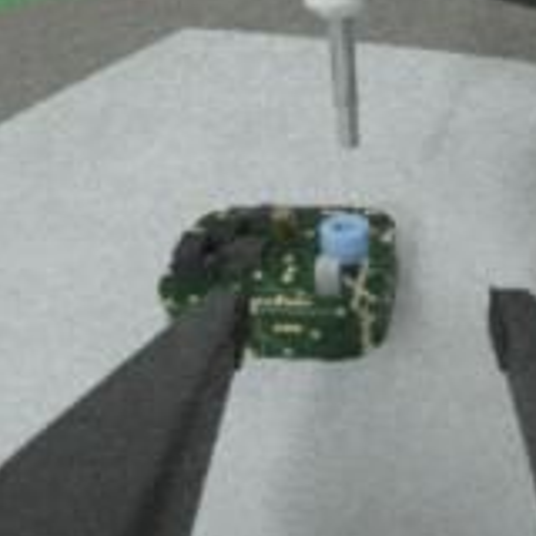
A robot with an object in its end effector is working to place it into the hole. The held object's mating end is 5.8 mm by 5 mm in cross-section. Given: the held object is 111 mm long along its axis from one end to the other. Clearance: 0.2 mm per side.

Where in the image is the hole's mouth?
(344, 225)
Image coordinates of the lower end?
(349, 145)
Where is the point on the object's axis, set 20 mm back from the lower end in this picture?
(343, 65)
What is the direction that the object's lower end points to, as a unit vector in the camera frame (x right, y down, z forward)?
[0.06, 0.90, 0.43]
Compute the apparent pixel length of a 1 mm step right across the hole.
3.9
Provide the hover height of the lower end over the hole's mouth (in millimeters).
21
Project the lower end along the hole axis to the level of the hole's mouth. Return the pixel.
(355, 219)
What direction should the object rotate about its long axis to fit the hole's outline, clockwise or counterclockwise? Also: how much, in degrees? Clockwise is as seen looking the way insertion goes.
Hard to tell from this view: somewhere between 33° clockwise and 32° counterclockwise. A closer look or another angle would help.
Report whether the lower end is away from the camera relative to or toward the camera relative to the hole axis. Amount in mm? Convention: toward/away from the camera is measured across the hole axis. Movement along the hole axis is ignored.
2 mm away
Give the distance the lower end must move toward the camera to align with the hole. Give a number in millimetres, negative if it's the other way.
2
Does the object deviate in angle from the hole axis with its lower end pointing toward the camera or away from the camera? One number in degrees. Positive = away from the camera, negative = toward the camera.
-6
